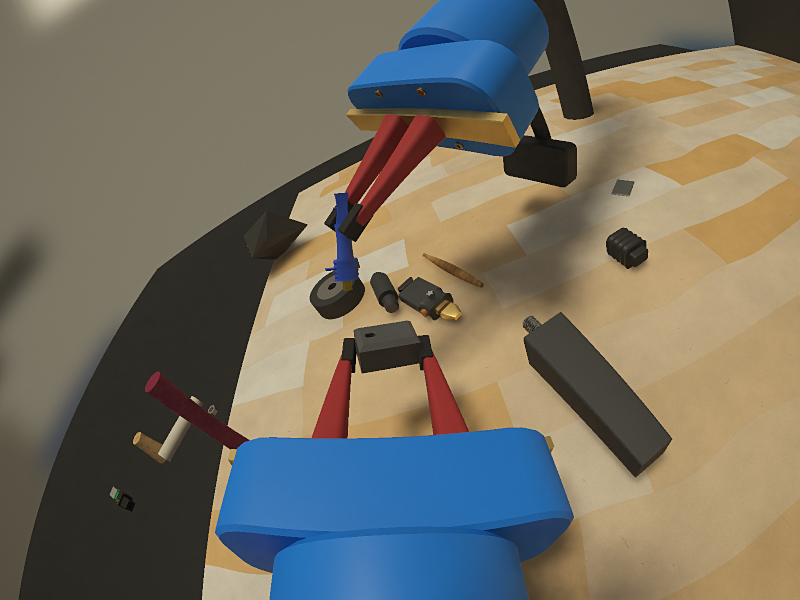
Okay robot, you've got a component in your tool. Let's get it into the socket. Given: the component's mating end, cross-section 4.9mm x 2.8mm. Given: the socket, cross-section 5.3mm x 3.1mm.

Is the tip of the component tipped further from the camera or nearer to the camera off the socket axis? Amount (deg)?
Nearer, 14°

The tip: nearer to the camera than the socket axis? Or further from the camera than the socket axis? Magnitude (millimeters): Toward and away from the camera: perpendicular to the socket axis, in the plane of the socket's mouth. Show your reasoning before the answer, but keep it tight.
Tip at (347, 289), socket at (370, 334)
Gap along the axis ≈ 10.9 mm
Pushed straight in, it lands at (349, 307)
Its miss has a component of 29.4 px further from the camera
Scale that way ≈ 1.11 px/mm
Offset = 29.4 / 1.11 = 26.5 mm
=> Further, 26.5 mm

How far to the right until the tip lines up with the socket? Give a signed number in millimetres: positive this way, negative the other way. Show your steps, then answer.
Tip at (347, 289), socket at (370, 334)
Gap along the axis ≈ 10.9 mm
Pushed straight in, it lands at (349, 307)
Its miss has a component of 18.0 px to the left
Scale that way ≈ 1.94 px/mm
Offset = 18.0 / 1.94 = 9.3 mm
=> 9.3
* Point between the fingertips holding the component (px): (339, 232)
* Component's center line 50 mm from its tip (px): (341, 194)
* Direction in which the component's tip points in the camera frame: [0.04, 0.95, 0.30]
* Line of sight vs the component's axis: 75°
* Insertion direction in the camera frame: [0.02, 0.85, 0.53]
